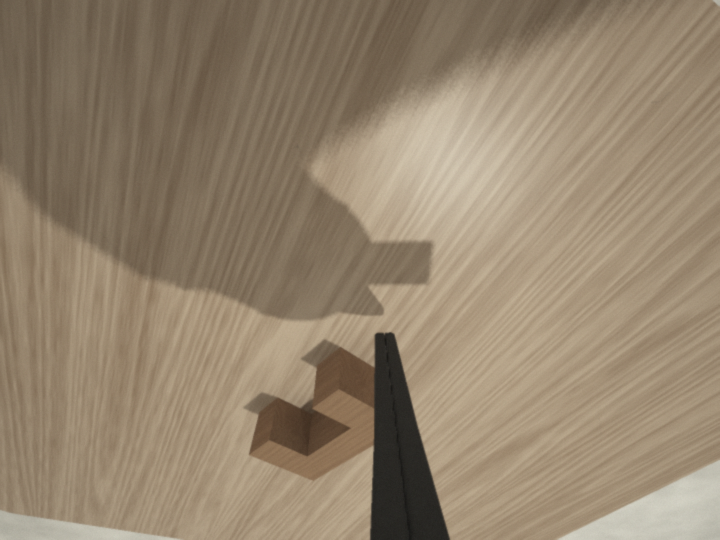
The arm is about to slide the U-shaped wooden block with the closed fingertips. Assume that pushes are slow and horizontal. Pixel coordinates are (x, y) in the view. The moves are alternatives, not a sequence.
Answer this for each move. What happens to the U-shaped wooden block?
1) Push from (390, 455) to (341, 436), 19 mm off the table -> It slides along with almost no turn.
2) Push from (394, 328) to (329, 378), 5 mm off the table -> It slides, and turns counterclockwise by about 15° (seen from above).
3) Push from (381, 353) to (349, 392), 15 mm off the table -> It slides along with almost no turn.
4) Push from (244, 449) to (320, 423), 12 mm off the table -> It slides along with almost no turn.
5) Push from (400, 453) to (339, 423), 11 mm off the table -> It slides along with almost no turn.
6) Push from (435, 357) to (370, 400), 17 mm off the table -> It slides along with almost no turn.
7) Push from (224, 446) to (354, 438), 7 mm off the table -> It slides, and turns counterclockwise by about 35° (seen from above).
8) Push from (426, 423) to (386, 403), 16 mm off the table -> It slides, and turns counterclockwise by about 15° (seen from above).
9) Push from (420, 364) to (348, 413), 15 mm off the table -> It slides along with almost no turn.
